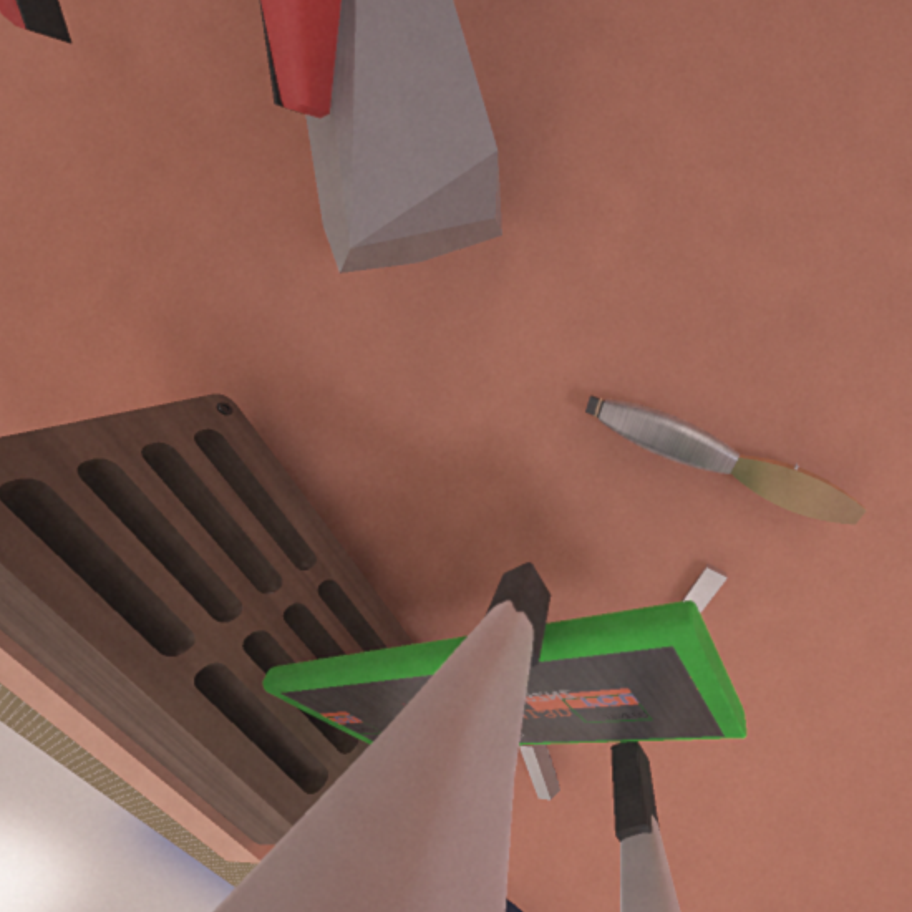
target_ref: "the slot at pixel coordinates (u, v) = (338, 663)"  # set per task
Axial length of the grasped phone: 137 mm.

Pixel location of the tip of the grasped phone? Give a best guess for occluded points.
(333, 711)
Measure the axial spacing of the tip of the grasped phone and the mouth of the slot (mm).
4.5 mm
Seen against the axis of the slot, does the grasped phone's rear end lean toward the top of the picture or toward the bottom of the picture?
Down
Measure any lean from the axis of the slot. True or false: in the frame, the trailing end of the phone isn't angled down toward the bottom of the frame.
False
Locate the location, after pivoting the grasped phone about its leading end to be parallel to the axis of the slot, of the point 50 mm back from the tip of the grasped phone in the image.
(434, 693)
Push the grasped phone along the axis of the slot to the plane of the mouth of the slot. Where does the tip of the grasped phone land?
(326, 712)
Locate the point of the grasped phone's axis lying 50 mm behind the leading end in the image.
(439, 702)
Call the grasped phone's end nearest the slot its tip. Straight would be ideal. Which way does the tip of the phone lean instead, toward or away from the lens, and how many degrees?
Toward the lens, 2°
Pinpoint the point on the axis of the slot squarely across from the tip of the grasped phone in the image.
(345, 662)
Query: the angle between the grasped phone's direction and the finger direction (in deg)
73°
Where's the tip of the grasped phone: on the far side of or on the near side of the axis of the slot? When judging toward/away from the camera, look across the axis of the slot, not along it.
Near side
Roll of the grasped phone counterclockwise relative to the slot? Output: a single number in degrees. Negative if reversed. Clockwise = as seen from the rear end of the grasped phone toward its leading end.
19
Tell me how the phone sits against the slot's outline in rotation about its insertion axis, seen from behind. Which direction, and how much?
Counterclockwise, 19 degrees
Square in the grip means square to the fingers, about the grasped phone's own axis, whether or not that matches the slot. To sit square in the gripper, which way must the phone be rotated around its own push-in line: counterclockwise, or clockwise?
It must be rotated clockwise, by 19 degrees.
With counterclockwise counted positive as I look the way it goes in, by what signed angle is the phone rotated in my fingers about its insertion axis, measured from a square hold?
19°
